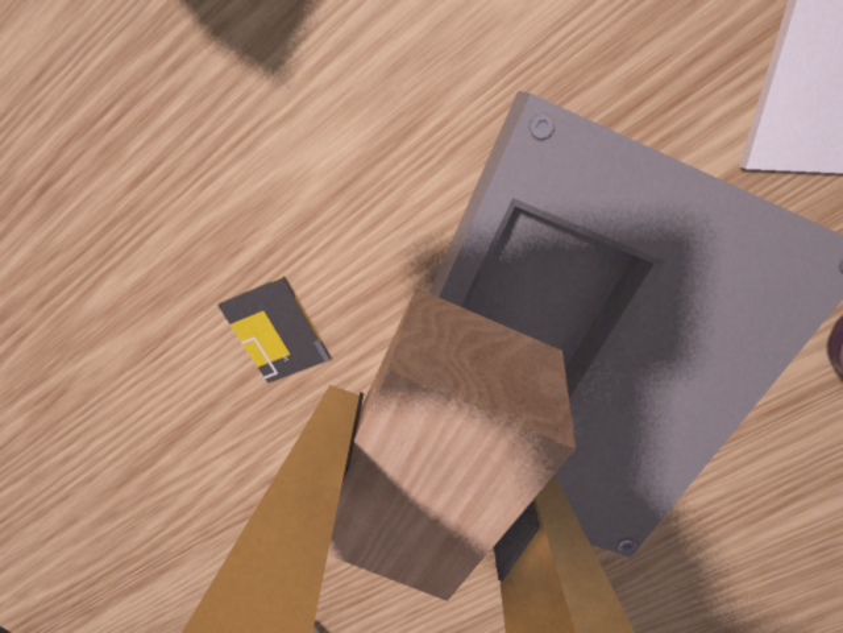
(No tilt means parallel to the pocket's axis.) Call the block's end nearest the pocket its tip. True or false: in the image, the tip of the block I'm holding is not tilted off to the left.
True
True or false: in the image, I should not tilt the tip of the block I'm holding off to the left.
False
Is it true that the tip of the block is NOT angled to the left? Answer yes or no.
yes
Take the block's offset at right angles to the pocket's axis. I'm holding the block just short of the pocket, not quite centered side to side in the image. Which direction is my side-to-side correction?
Rightward.
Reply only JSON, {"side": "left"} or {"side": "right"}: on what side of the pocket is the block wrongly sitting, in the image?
{"side": "left"}
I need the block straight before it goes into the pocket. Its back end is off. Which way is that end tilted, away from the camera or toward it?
Away from the camera.
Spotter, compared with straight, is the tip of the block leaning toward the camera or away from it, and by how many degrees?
Toward the camera, 4°
